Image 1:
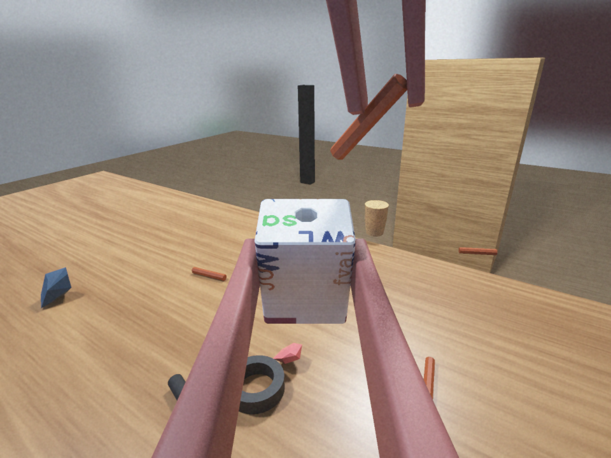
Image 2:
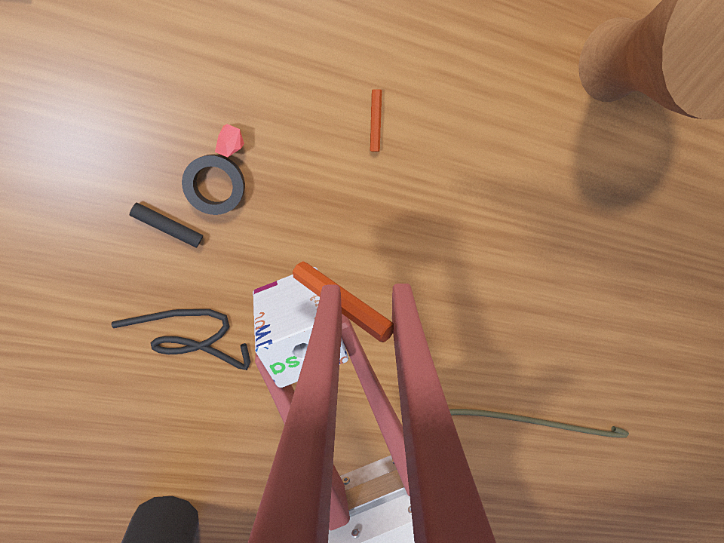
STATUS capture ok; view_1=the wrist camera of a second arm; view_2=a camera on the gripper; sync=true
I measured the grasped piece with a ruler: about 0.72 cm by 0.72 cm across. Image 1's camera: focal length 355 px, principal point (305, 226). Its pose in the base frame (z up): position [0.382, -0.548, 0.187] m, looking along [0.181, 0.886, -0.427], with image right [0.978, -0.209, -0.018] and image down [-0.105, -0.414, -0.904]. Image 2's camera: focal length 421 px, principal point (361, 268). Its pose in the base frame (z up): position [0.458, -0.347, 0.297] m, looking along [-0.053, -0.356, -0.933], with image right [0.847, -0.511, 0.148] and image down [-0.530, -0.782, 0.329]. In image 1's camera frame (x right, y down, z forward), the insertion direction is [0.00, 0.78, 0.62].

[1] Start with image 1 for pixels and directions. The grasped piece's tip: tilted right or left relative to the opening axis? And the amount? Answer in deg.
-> left, 30°

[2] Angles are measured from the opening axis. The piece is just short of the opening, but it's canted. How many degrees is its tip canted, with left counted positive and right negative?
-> +30°

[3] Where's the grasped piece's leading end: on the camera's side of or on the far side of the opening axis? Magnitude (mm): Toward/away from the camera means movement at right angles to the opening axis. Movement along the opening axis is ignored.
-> far side, 42.6 mm

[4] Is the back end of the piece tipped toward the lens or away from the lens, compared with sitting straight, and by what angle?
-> Toward the lens, 17°

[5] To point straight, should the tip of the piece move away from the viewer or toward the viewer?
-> toward
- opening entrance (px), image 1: (306, 214)
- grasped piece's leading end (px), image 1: (336, 153)
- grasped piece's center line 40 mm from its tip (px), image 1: (395, 88)
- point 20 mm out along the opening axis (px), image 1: (306, 167)
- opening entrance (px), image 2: (302, 351)
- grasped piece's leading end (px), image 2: (299, 269)
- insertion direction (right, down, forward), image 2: [-0.23, -0.51, 0.82]
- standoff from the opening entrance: 3.8 mm
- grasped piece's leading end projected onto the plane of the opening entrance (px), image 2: (298, 264)
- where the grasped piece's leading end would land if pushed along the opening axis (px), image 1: (336, 161)
